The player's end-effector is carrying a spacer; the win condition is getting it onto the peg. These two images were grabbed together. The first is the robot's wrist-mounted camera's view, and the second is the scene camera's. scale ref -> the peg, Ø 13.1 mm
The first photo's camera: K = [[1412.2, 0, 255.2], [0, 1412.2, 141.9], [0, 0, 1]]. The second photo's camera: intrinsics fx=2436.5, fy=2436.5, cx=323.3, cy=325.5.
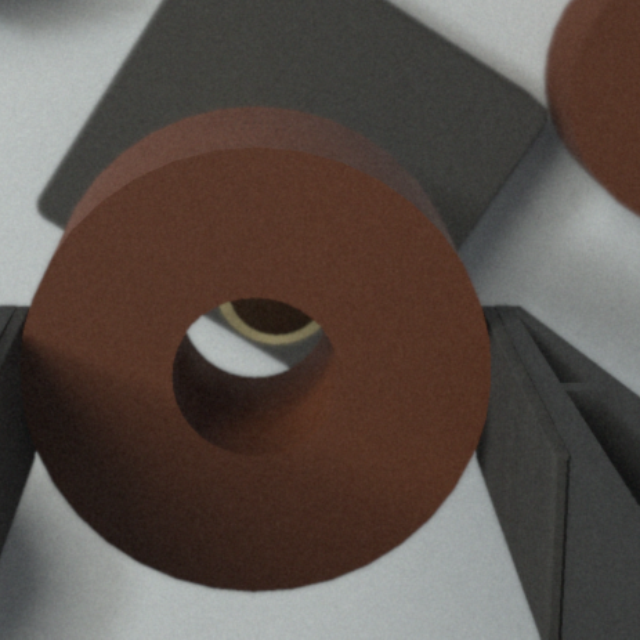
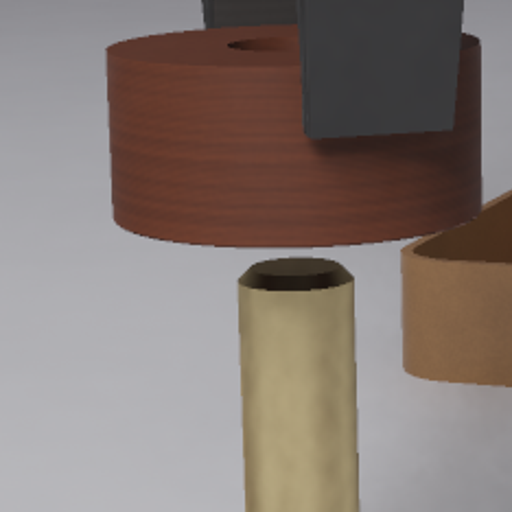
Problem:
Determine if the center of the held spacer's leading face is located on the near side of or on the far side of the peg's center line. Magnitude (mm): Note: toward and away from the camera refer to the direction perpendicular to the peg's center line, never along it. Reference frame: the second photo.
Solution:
near side, 2 mm
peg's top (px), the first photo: (277, 288)
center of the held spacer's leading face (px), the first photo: (255, 307)
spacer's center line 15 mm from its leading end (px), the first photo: (255, 362)
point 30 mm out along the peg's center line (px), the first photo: (282, 399)
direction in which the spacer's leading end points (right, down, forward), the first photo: [0.00, -0.21, 0.98]
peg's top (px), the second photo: (295, 266)
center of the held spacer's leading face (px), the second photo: (297, 213)
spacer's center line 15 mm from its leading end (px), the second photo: (294, 78)
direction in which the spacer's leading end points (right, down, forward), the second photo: [0.02, 0.97, 0.22]
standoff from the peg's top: 6 mm
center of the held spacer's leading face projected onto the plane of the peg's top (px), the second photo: (299, 270)
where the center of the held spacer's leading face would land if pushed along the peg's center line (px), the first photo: (255, 287)

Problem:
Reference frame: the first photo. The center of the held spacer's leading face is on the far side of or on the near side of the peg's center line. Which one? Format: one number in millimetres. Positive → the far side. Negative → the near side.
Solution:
0

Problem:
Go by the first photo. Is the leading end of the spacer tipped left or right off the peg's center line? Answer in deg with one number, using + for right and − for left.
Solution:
0
